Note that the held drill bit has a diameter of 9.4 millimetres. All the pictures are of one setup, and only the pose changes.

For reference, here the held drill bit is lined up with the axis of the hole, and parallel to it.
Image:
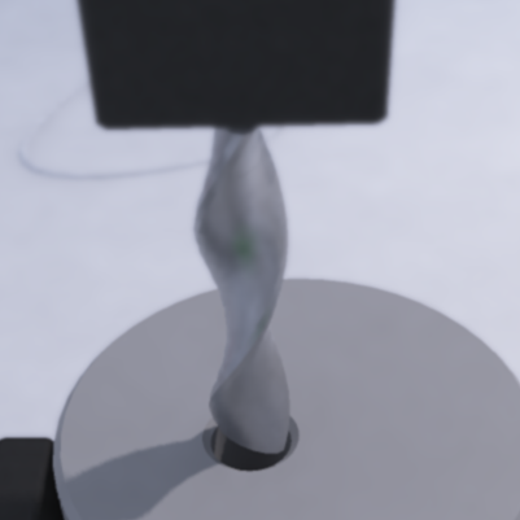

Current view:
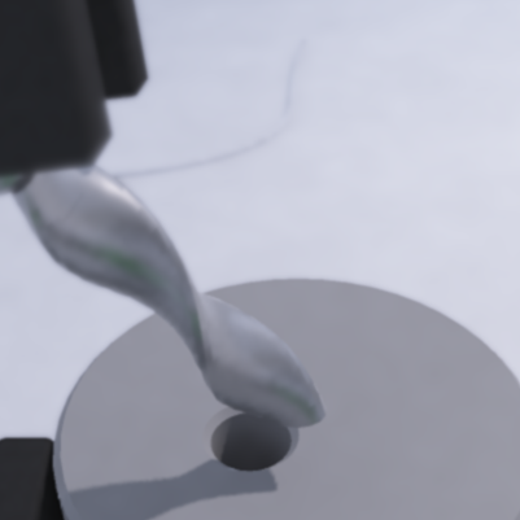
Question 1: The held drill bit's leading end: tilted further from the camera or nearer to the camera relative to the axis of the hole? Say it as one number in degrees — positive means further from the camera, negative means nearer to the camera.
8
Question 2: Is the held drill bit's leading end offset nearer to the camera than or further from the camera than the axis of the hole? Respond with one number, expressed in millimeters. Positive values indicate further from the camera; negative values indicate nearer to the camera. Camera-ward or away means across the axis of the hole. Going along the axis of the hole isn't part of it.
-2.6
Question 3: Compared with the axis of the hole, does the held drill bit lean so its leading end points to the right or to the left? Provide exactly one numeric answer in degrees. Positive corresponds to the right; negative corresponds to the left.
33
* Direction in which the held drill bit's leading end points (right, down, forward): [0.55, 0.57, 0.61]
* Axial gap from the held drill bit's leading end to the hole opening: 6.4 mm

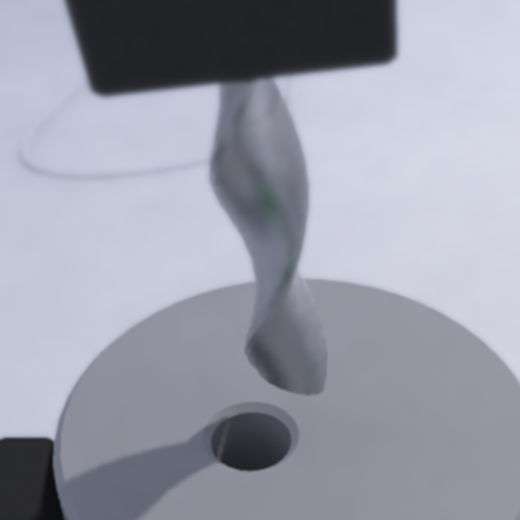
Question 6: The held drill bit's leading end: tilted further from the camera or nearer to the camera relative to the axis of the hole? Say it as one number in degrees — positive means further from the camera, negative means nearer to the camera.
6
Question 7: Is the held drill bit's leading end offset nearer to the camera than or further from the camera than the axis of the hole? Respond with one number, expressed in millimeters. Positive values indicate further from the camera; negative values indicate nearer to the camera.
3.4
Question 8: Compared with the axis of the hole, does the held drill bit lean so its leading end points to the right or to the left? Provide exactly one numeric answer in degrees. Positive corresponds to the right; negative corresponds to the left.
6
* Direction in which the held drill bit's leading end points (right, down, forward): [0.10, 0.71, 0.70]
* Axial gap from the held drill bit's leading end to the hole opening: 6.1 mm

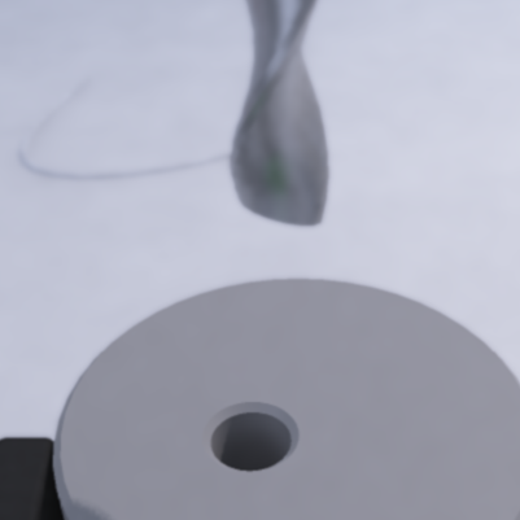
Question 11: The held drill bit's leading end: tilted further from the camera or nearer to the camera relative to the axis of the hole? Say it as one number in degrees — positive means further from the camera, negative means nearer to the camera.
0
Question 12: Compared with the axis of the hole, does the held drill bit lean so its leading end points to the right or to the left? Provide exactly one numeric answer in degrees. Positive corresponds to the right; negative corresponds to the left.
0
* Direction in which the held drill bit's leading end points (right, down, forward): [0.00, 0.79, 0.61]
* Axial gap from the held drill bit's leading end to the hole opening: 31.1 mm
